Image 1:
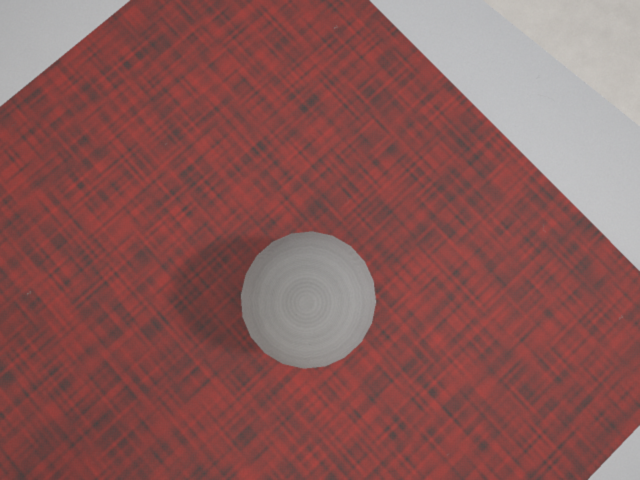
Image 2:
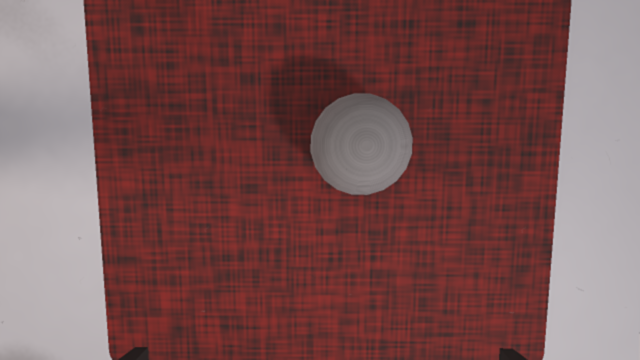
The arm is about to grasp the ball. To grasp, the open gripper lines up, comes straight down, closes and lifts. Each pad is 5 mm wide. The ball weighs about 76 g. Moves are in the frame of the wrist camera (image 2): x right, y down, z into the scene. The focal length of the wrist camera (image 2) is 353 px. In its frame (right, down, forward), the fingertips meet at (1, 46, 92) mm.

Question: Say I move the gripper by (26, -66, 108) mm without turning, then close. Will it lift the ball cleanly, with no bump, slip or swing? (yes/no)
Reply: no

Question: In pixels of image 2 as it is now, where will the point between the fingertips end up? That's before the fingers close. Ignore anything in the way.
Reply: (366, 145)

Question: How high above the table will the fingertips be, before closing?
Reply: 51 mm
